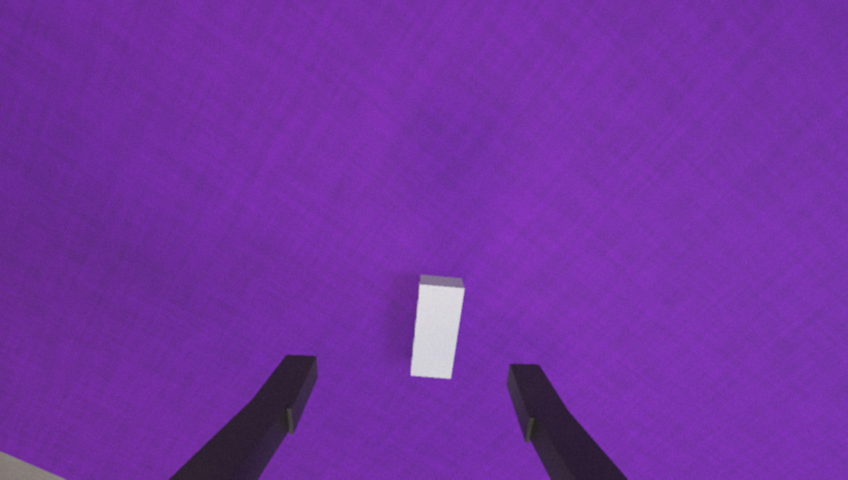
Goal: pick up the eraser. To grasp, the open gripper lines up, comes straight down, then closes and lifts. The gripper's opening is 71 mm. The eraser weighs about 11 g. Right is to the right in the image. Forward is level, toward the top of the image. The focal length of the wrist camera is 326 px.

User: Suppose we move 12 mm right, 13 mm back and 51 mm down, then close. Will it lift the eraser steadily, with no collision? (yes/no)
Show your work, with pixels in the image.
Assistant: Open fingertips: [372, 320] and [505, 326]
Their height above the table: 5 mm
Way in: clear.
The fingers overlap it by 7 mm from their tips.
Width at the pads: 21 mm
Once gripped, the pads press on it head-on.
Weight: about 11 g
Center of mass: [435, 327], 2 mm horizontally from the middle of where it's gripped
The pads can hold that.
Answer: yes

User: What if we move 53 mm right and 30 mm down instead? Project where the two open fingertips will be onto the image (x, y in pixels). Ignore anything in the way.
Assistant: [452, 321] and [605, 327]

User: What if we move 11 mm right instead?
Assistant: [347, 366] and [537, 373]

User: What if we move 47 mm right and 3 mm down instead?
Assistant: [444, 361] and [629, 369]
